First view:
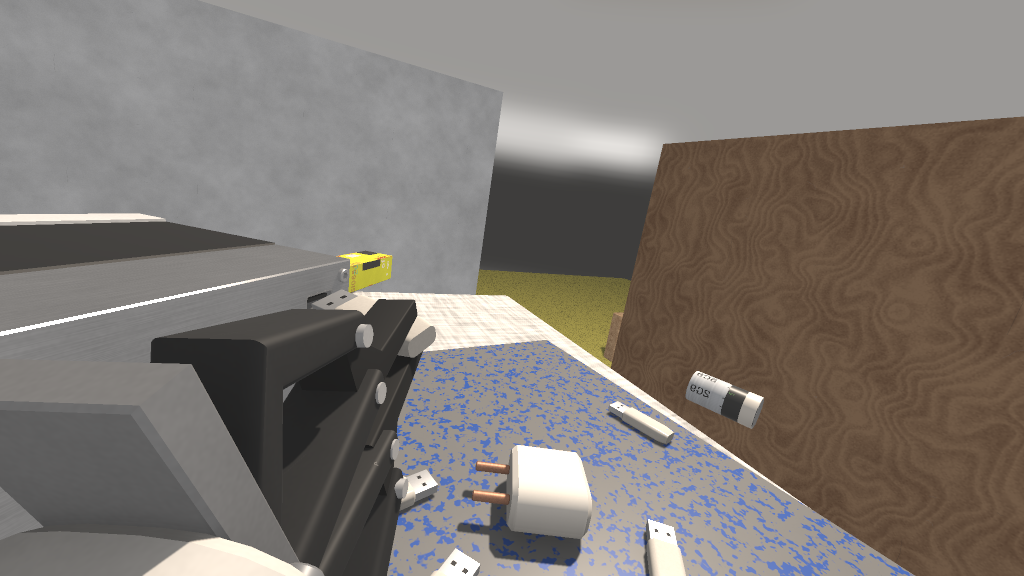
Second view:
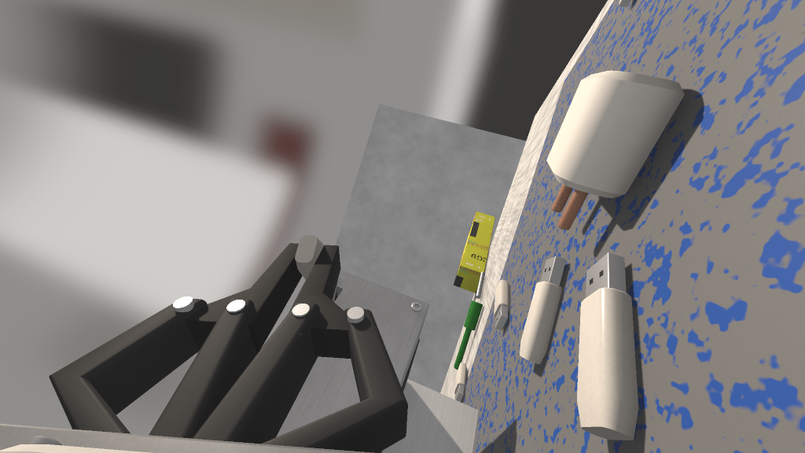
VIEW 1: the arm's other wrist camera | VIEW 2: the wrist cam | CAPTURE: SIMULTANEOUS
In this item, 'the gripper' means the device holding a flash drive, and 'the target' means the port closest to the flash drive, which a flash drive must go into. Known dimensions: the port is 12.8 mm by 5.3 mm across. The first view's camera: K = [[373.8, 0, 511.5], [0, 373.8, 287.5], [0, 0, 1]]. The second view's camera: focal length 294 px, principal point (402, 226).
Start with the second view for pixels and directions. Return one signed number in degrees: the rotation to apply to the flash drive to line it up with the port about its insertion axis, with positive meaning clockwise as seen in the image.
18.0
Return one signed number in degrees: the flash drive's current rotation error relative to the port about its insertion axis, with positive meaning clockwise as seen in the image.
-18.0
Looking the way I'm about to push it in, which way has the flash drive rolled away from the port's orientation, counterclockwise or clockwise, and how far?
Counterclockwise, 18.0°.
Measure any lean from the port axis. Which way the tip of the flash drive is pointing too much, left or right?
It points too much to the right.
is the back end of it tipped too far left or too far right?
left
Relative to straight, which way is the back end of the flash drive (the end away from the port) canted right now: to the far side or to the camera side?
Camera side
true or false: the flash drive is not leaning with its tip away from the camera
false
